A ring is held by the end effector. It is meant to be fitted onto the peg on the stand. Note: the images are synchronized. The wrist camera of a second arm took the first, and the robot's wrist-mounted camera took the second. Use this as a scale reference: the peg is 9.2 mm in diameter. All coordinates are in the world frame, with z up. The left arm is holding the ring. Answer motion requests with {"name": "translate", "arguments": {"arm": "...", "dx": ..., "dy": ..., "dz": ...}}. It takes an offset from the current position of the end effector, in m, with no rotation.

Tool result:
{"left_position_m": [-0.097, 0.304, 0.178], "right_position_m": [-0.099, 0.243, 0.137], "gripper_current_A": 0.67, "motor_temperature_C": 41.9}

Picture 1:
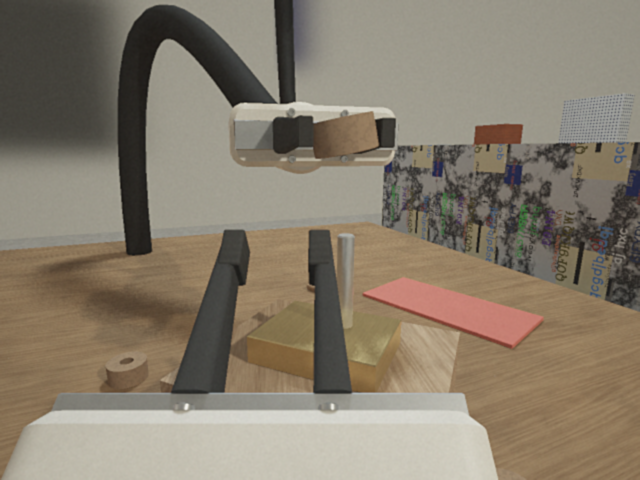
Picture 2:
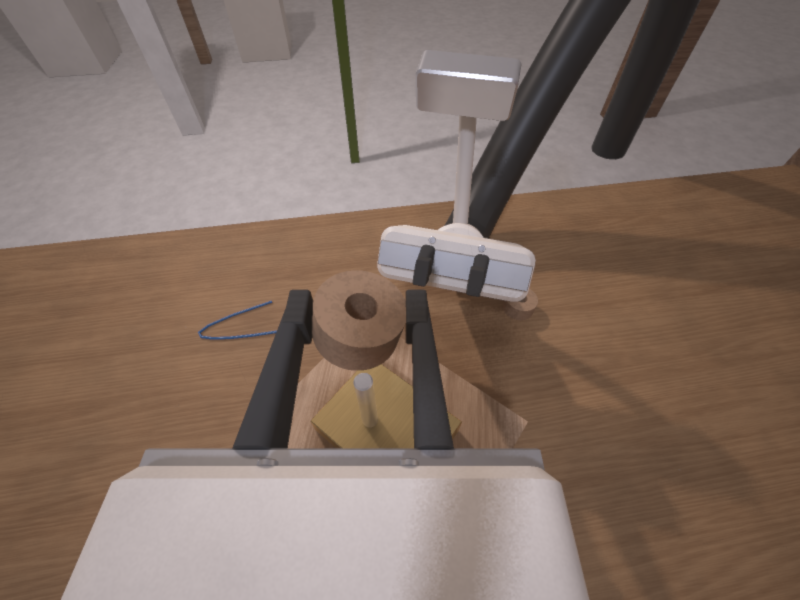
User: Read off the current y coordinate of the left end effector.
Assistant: 0.304

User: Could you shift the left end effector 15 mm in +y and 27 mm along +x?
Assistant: {"name": "translate", "arguments": {"arm": "left", "dx": 0.027, "dy": 0.015, "dz": 0.000}}
